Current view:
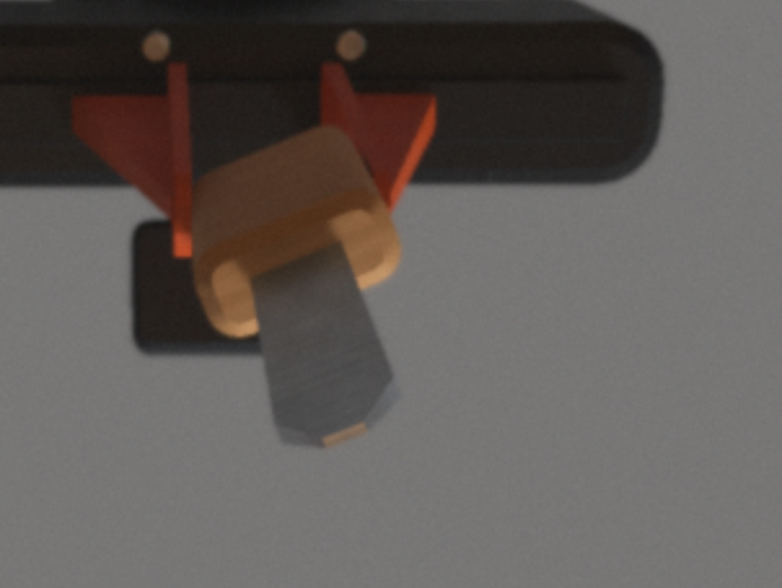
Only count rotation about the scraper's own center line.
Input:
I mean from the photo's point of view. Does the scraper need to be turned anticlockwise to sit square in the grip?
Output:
no
